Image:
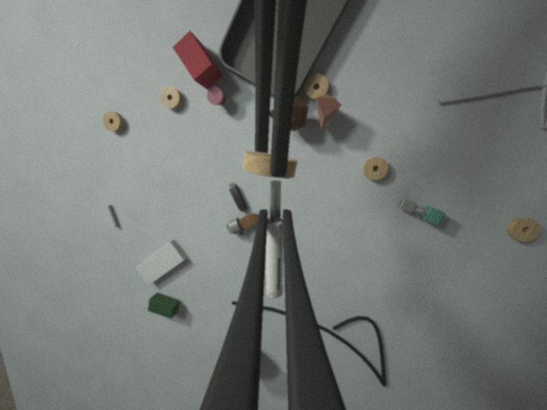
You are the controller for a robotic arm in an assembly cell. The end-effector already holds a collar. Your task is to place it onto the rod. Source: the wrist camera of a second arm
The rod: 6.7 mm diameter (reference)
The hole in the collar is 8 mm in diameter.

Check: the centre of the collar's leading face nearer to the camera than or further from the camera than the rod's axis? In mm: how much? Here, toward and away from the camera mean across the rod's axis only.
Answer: Can't tell exactly from this view: probably between 11 mm nearer and 0 mm. I'd look again from closer, or from another side.
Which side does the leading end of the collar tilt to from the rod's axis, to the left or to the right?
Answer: Left
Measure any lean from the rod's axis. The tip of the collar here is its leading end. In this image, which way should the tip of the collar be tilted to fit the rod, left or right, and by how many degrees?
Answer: Right, 9 degrees
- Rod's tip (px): [275, 181]
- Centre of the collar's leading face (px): [268, 172]
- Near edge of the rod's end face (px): [275, 183]
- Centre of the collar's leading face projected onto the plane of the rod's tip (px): [268, 183]
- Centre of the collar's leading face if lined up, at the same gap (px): [275, 171]
